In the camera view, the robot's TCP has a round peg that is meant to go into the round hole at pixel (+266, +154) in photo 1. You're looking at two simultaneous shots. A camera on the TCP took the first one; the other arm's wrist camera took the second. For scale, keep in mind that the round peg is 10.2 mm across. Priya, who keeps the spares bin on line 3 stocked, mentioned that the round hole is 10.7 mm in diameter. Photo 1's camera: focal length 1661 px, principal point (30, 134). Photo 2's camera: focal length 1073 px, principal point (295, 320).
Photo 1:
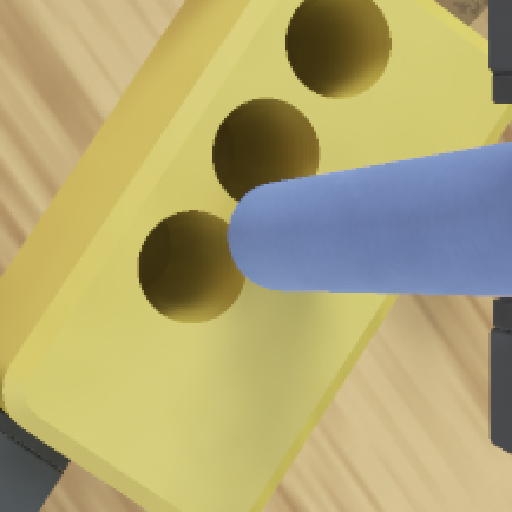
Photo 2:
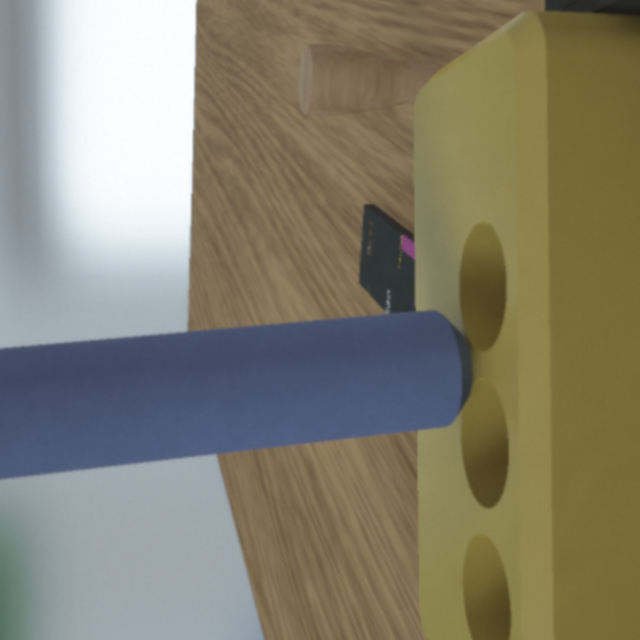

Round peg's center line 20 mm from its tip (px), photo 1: (351, 231)
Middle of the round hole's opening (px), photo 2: (483, 442)

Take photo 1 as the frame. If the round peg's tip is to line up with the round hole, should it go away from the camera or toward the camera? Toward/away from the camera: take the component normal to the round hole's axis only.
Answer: Toward

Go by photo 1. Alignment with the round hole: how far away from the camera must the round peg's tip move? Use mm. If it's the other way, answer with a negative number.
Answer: -2
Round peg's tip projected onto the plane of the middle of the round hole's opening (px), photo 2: (461, 366)
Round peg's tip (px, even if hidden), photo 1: (274, 236)
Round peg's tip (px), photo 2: (456, 366)
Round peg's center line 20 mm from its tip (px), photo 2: (231, 389)
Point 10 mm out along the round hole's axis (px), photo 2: (366, 447)
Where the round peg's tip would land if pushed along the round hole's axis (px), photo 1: (272, 236)
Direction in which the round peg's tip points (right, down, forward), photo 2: [0.96, -0.08, 0.25]
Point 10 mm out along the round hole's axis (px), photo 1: (302, 156)
